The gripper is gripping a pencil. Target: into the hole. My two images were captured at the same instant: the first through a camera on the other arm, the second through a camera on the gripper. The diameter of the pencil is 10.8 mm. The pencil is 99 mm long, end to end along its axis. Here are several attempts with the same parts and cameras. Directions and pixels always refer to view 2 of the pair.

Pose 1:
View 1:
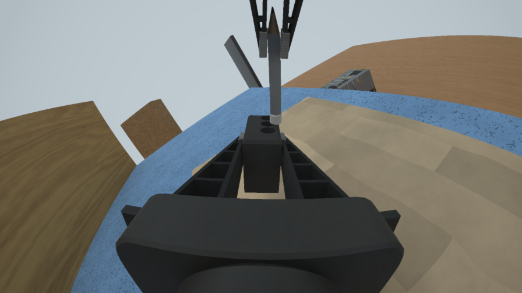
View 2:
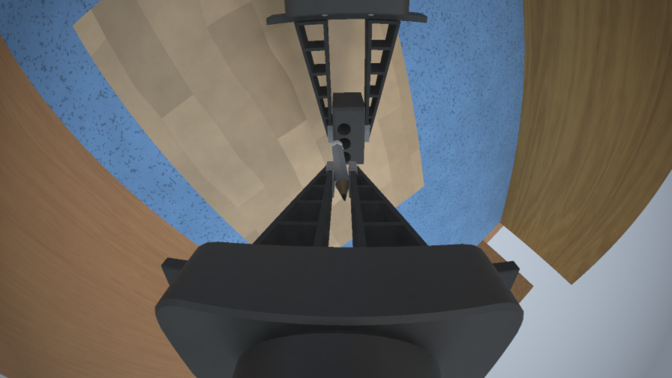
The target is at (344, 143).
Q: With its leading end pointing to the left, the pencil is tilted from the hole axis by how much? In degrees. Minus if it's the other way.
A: 3

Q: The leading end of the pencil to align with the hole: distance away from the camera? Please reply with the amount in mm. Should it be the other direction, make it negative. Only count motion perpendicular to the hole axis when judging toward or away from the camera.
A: -1

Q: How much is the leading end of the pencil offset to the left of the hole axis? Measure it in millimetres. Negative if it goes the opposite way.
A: 7

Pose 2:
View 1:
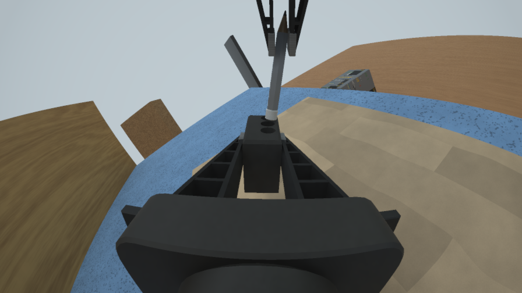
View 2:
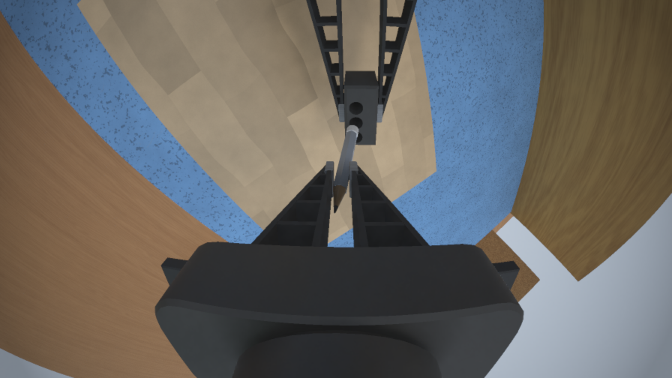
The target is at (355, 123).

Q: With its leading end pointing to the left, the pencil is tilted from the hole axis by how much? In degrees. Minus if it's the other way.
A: -6

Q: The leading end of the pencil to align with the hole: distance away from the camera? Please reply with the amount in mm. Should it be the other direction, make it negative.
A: -5

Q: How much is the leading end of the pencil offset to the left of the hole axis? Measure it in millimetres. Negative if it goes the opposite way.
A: 3

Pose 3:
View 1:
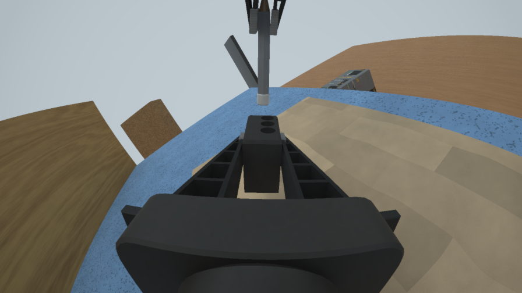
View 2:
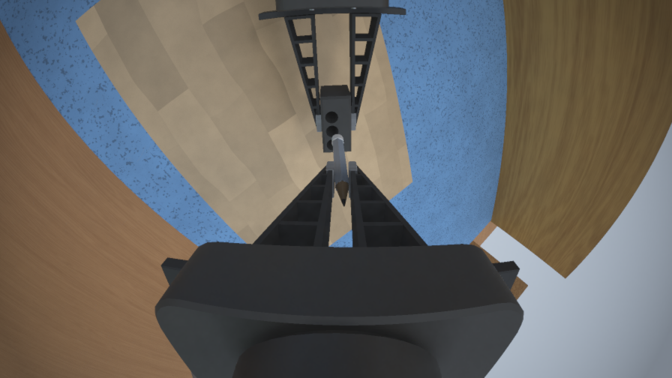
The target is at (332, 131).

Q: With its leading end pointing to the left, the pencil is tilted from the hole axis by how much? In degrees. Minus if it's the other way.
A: 0

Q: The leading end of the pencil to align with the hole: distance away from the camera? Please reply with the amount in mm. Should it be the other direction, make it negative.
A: 0

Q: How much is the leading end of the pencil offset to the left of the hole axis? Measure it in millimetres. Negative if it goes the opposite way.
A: -4

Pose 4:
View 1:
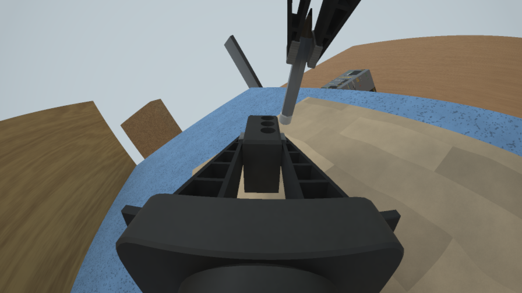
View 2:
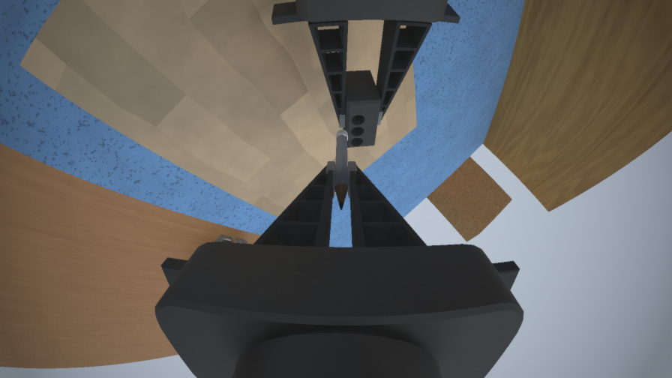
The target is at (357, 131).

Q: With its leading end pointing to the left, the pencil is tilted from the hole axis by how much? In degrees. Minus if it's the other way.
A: -4

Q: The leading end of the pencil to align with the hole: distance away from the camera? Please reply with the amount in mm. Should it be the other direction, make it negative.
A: 3

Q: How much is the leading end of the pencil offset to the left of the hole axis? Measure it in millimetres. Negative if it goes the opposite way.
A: 15
